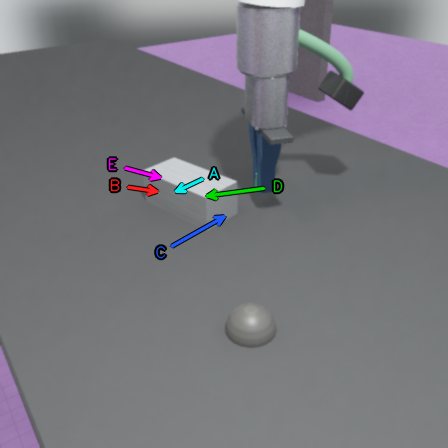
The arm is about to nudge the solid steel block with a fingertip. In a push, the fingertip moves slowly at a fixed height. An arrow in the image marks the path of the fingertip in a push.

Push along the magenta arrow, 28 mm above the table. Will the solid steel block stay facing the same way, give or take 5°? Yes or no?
Yes
